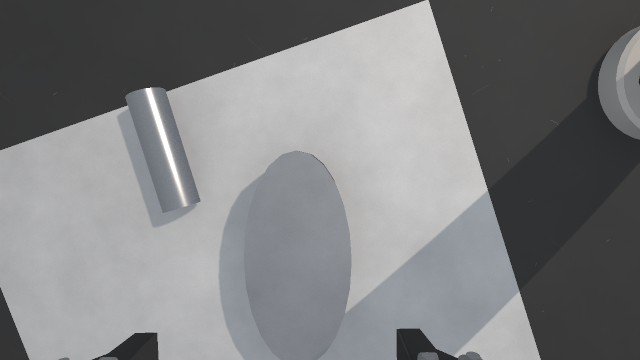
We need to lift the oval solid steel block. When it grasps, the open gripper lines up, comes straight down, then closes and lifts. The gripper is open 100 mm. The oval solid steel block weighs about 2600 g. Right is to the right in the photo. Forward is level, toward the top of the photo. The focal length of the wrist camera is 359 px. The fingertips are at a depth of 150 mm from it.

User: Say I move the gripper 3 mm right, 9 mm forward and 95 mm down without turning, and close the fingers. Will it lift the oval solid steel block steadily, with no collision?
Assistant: No.
